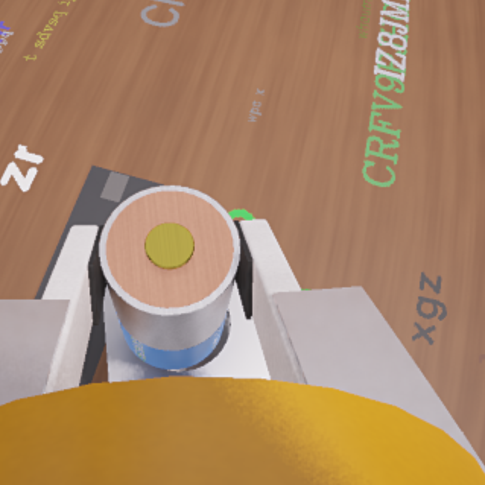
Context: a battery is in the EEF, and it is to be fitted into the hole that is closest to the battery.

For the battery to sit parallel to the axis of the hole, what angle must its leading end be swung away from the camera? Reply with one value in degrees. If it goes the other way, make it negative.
0

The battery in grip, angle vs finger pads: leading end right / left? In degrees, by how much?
0°

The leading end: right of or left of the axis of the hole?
left

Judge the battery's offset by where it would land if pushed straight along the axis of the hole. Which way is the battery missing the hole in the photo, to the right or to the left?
It's missing it to the left.
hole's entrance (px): [180, 322]
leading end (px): [172, 320]
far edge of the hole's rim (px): [179, 275]
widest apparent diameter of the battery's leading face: 101 px
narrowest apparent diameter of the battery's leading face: 95 px
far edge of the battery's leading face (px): [171, 273]
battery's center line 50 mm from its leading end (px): [170, 264]
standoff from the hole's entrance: 3.0 mm
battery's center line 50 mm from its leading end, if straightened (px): [170, 263]
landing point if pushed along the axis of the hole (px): [172, 323]
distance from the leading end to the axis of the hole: 2.6 mm
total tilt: 0°
